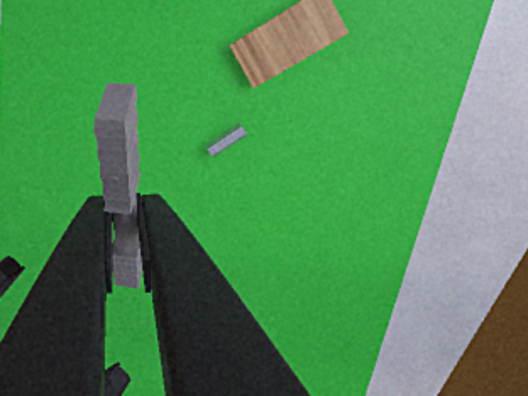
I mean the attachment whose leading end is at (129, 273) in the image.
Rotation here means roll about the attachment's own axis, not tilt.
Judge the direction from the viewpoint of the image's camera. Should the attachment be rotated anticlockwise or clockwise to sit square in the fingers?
Anticlockwise

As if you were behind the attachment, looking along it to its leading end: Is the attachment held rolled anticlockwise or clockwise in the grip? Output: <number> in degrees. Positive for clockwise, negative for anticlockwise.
+12

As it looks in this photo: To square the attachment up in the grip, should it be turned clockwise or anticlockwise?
Anticlockwise

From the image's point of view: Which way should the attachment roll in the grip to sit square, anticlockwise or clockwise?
Anticlockwise
